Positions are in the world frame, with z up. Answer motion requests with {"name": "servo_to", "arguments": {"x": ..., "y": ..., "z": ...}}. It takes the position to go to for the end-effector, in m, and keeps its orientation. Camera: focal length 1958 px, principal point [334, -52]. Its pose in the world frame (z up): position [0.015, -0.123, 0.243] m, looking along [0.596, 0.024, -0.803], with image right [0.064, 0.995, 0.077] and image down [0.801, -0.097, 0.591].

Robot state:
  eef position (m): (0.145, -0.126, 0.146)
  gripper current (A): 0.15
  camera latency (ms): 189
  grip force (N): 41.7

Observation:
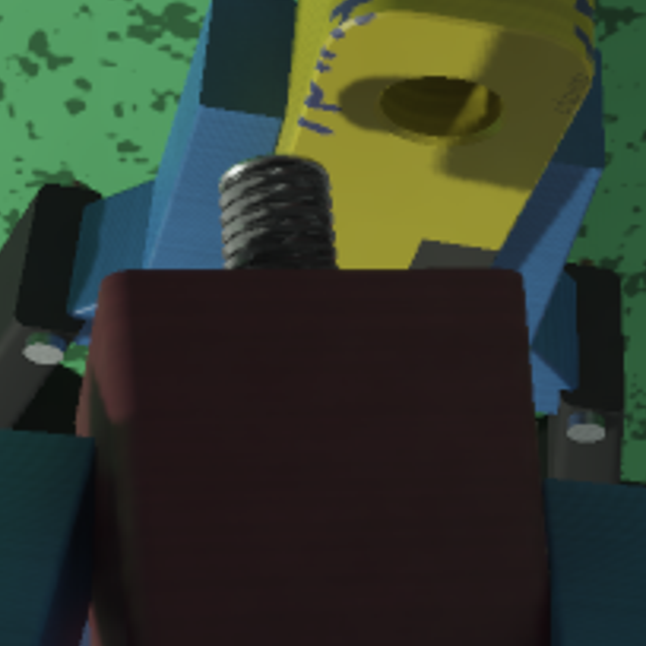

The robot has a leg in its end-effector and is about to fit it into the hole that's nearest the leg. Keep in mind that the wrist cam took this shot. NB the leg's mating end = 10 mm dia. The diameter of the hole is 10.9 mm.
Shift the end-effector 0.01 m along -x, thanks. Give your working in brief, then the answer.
Now at (0.145, -0.126, 0.146)
Move by (-0.010, 0.000, 0.000)
x: 0.145 - 0.010 = 0.135
y: -0.126 + 0.000 = -0.126
z: 0.146 + 0.000 = 0.146
=> {"name": "servo_to", "arguments": {"x": 0.135, "y": -0.126, "z": 0.146}}
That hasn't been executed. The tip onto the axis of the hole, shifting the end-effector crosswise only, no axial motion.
{"name": "servo_to", "arguments": {"x": 0.146, "y": -0.112, "z": 0.148}}
